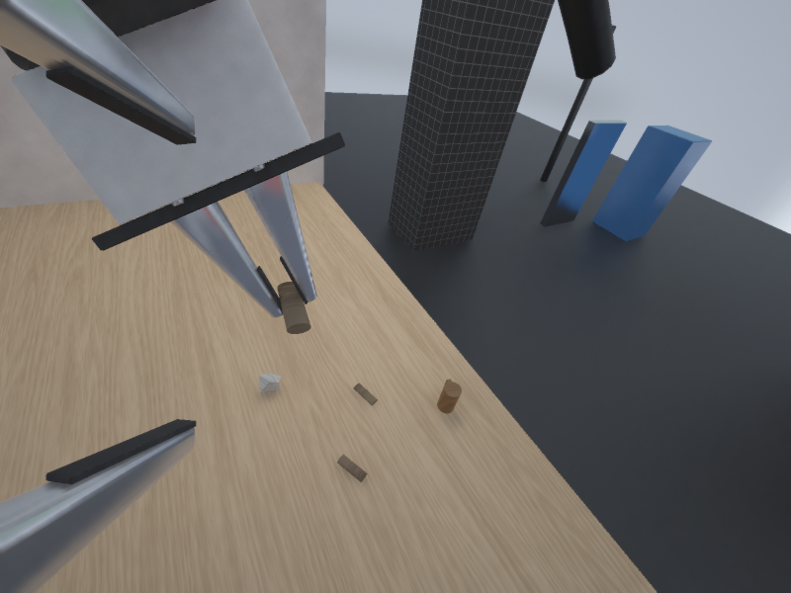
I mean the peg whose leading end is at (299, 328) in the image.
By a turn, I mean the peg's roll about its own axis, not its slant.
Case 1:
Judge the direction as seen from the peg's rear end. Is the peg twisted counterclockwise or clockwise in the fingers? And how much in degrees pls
Counterclockwise, 23 deg
